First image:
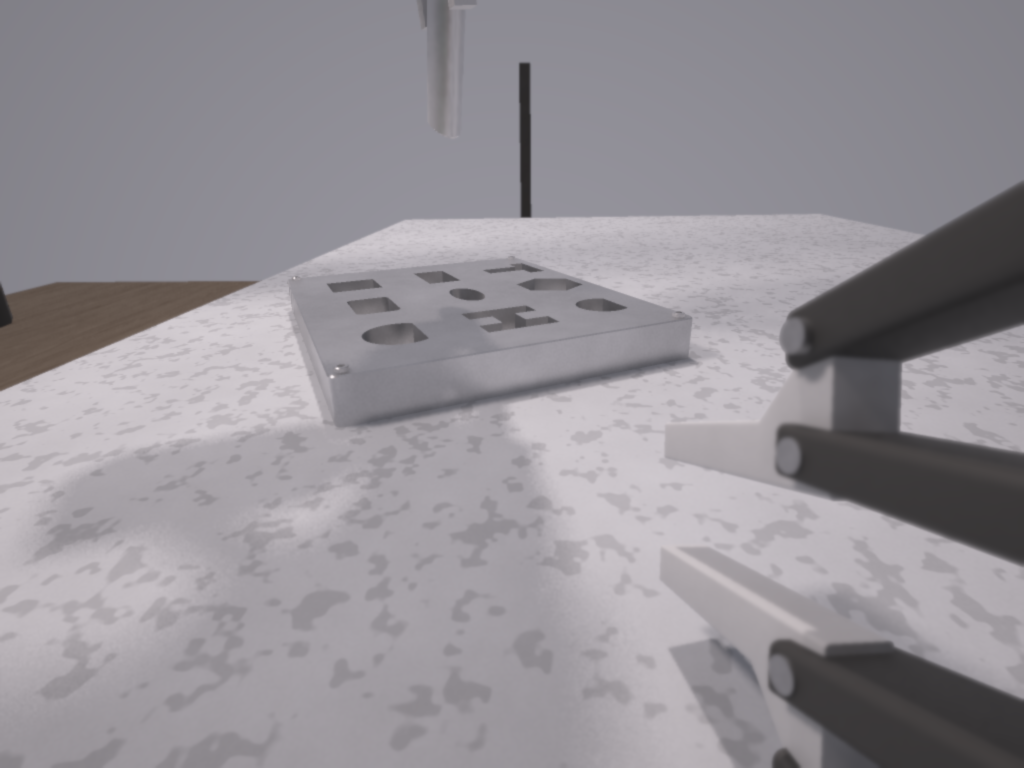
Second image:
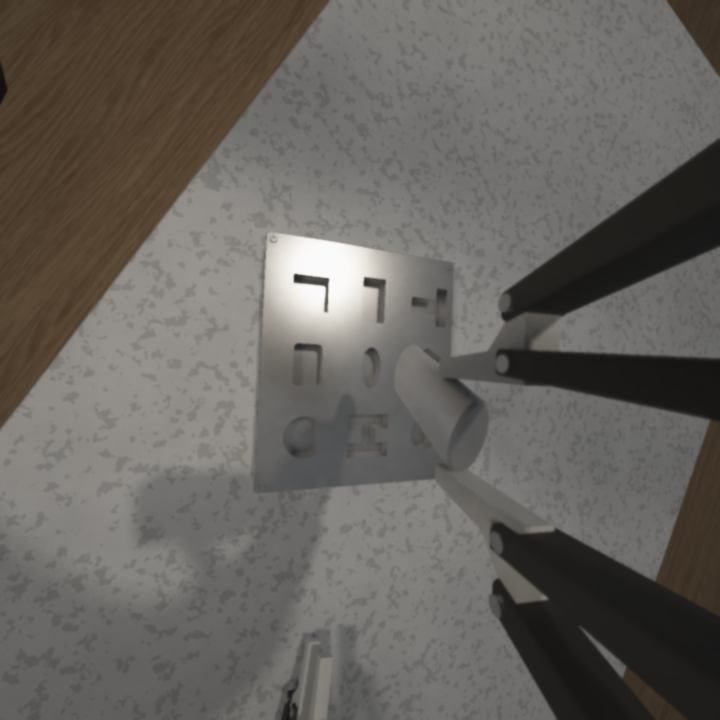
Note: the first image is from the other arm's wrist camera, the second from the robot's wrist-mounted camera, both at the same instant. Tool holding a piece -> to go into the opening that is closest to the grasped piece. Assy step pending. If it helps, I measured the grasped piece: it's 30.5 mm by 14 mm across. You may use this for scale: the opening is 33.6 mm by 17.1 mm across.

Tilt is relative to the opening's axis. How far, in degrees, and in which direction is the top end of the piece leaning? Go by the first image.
5° to the right

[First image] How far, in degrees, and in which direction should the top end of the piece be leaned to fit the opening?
5° to the left

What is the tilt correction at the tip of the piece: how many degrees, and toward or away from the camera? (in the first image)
21° toward the camera

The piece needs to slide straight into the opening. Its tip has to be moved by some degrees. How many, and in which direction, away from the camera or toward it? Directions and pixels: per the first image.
21 degrees, toward the camera.

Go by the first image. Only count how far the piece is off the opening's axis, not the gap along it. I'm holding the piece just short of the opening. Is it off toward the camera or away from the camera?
It's off toward the camera.

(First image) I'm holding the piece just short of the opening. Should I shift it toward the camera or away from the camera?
I should shift it away from the camera.

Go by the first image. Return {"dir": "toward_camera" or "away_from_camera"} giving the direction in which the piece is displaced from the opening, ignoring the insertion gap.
{"dir": "toward_camera"}

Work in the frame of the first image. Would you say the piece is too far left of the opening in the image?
Yes

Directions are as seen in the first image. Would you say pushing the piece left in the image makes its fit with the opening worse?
Yes

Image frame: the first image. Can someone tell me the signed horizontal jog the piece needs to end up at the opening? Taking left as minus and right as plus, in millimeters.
+7.2 mm
